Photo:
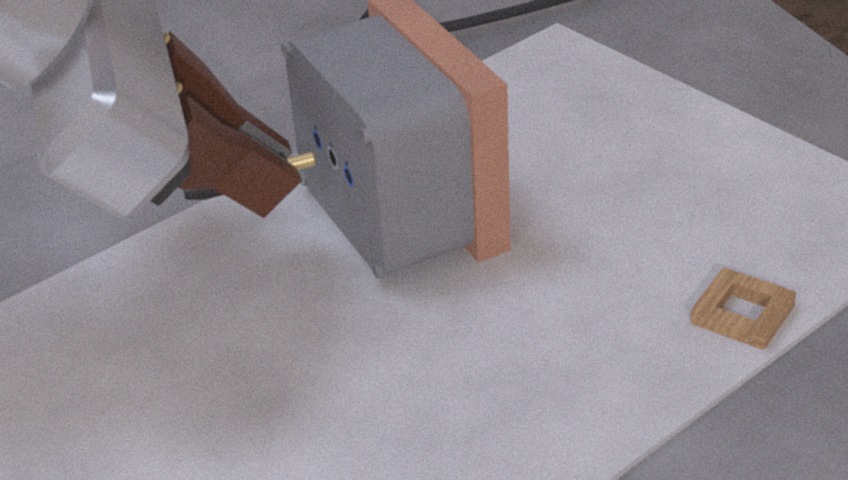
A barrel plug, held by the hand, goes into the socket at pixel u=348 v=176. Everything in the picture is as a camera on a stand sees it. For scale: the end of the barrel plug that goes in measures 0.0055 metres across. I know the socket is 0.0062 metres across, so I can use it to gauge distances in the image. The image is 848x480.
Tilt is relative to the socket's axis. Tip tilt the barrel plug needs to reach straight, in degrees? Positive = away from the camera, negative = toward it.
+12°

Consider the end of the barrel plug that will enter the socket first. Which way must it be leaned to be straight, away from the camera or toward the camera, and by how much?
Away from the camera, 12°

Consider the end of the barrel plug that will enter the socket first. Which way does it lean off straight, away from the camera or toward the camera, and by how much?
Toward the camera, 12°

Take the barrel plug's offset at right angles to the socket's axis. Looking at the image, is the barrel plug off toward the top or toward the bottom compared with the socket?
It's off toward the top of the image.

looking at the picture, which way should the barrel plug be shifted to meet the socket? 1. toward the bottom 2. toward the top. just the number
1

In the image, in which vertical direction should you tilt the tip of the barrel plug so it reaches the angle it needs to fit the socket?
Up

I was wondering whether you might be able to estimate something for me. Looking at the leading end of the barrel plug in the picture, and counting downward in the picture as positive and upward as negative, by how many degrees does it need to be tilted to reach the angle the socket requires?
-4°

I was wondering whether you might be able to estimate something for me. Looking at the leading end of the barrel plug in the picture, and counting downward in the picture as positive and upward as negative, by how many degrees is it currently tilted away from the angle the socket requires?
+4°
